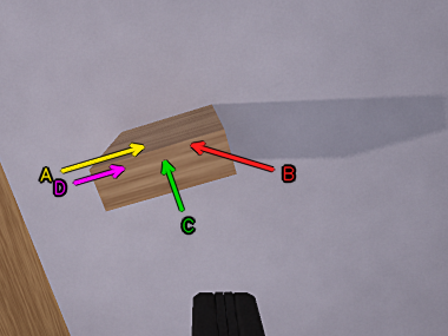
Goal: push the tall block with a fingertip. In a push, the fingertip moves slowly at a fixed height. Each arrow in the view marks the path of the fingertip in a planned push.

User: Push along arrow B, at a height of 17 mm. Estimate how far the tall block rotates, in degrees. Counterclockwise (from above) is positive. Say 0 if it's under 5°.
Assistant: 12
